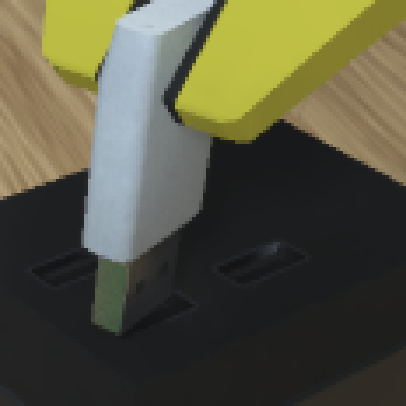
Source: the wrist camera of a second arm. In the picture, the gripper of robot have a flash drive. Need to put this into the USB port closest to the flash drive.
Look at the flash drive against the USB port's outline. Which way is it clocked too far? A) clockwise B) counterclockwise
B

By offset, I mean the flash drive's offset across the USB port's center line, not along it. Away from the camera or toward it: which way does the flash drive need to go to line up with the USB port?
away

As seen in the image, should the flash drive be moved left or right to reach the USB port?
Right

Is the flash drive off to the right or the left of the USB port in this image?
The left

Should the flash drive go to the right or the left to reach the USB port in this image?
The right
